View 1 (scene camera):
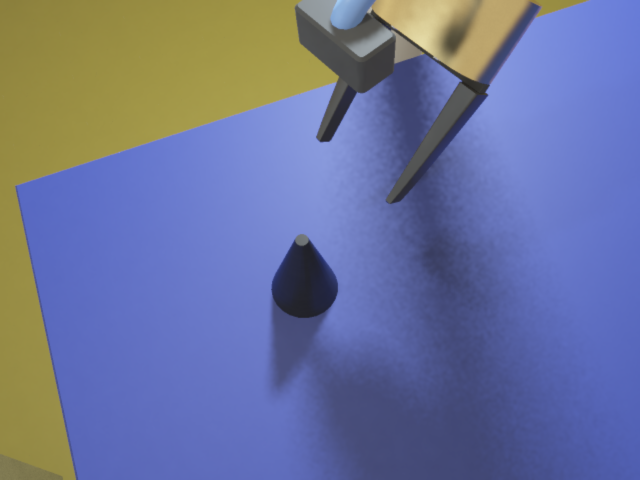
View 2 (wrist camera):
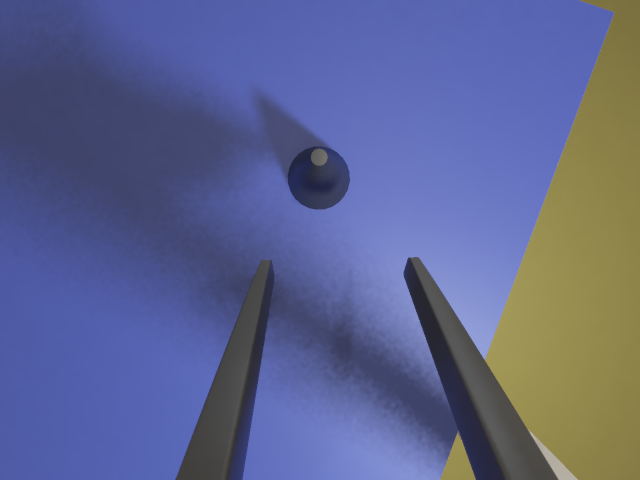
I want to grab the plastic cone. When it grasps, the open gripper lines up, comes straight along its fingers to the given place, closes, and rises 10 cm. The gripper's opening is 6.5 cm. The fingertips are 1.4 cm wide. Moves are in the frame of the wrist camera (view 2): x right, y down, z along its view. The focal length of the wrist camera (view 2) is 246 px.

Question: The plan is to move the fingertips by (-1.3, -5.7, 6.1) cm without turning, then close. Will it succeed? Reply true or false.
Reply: true
